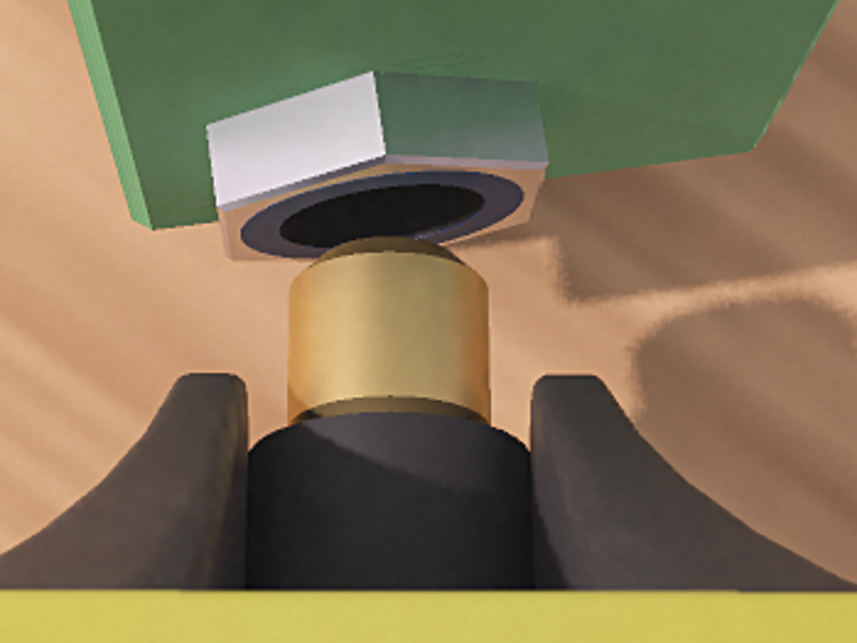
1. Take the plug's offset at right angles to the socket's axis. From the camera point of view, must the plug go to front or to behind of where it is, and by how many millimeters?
To front, 3.3 mm
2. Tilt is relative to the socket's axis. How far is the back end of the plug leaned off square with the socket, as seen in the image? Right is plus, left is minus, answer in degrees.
-7.5°
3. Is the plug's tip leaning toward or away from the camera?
It's leaning away from the camera.
